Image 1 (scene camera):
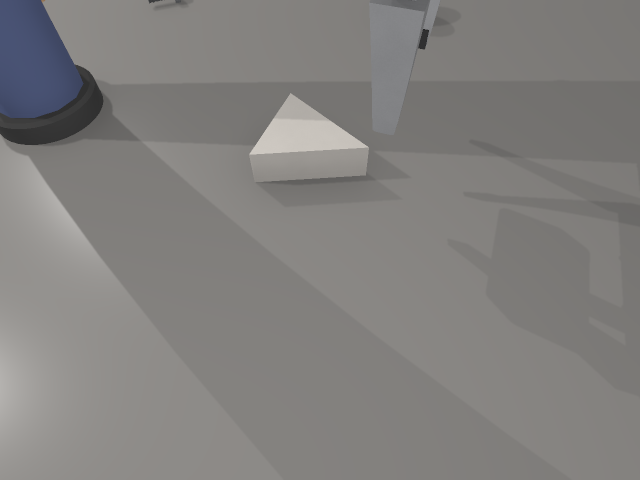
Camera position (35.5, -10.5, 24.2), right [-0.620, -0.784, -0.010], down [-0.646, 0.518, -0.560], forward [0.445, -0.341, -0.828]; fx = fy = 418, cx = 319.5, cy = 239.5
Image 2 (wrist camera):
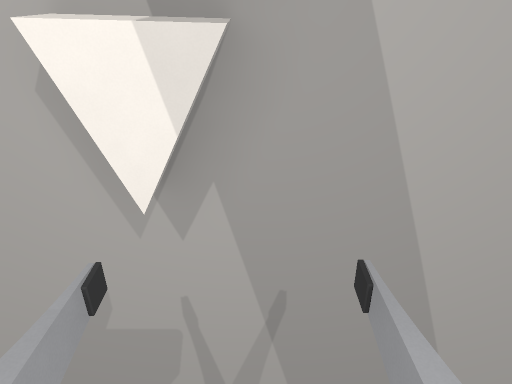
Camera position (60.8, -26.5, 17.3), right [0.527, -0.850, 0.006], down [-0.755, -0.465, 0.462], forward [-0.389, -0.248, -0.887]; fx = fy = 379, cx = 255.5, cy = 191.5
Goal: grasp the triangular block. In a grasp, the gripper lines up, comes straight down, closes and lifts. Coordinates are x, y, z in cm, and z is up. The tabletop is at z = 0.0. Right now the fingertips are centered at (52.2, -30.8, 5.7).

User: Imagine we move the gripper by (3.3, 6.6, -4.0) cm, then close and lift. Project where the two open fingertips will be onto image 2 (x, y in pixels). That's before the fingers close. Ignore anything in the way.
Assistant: (14, 87) and (254, 85)

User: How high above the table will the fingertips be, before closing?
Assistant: 1.6 cm

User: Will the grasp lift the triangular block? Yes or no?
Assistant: Yes

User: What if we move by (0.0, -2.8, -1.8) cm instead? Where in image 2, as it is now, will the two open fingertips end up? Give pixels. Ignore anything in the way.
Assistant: (178, 274) and (395, 272)
